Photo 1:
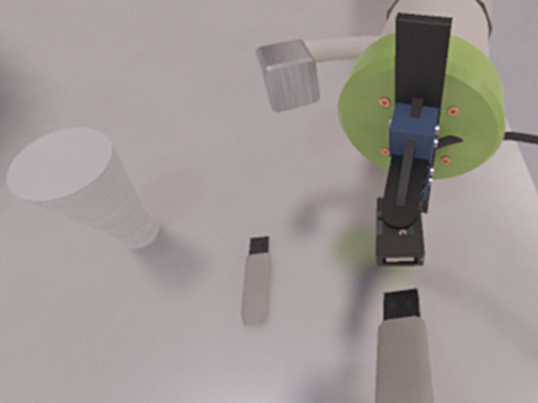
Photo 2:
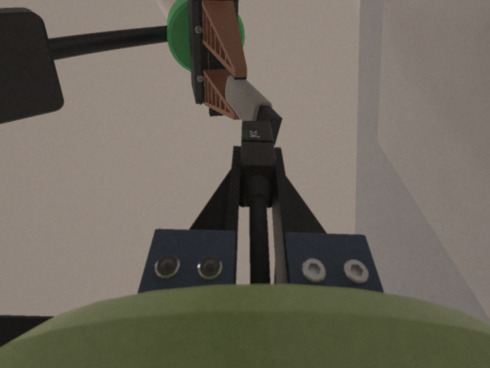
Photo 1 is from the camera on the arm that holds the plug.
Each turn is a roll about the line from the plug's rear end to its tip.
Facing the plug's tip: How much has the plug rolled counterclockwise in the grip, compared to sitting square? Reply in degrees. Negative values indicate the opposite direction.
-11

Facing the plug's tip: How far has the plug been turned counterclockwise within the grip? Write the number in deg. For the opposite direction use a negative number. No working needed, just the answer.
-11

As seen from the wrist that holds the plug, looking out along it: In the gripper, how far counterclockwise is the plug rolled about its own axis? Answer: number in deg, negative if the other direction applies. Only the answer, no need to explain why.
11

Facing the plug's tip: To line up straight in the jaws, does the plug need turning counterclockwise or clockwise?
Counterclockwise

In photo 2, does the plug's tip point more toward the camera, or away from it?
Toward
